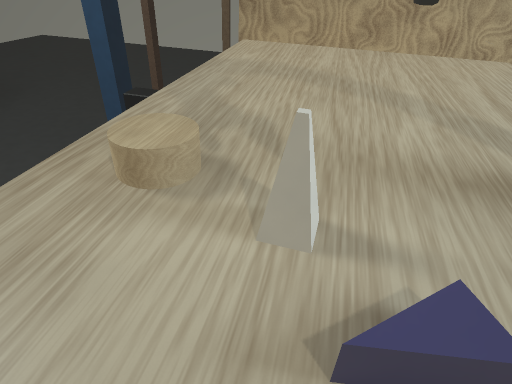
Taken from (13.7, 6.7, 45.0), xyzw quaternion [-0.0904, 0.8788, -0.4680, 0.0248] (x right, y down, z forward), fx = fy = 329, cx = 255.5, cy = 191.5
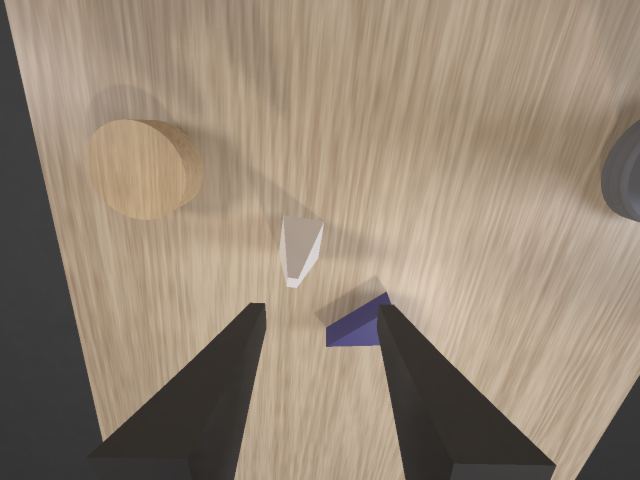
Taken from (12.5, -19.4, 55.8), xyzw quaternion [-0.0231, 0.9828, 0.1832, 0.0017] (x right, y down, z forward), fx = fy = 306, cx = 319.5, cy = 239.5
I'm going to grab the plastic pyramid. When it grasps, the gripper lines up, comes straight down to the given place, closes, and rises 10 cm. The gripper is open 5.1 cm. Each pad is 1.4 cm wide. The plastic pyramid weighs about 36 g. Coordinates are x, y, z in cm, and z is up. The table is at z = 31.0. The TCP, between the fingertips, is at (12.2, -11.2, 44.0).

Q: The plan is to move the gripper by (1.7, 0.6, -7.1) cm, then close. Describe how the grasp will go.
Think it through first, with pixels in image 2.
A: Open fingertips: (259, 260) and (334, 260)
Their height above the table: 5.9 cm
Way in: clear.
The fingers overlap it by 2.2 cm from their tips.
Width at the pads: 1.4 cm
Once gripped, the pads press on it about 10° from head-on.
Weight: about 36 g
Center of mass: (299, 248), 0.3 cm horizontally from the middle of where it's gripped
The pads can hold that.
Answer: It's held firmly, and lifts cleanly.

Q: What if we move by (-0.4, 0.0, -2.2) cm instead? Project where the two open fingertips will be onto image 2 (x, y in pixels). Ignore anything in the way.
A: (281, 290) and (378, 291)

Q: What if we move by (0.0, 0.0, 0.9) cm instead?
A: (262, 327) and (381, 329)

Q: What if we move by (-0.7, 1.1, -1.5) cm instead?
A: (284, 315) and (383, 317)

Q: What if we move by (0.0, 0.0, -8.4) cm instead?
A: (286, 245) and (358, 246)

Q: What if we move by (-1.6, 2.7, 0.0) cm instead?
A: (299, 363) and (403, 364)

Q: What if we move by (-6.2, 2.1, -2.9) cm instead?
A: (383, 320) and (473, 322)

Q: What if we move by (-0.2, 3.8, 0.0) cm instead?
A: (271, 378) and (373, 380)
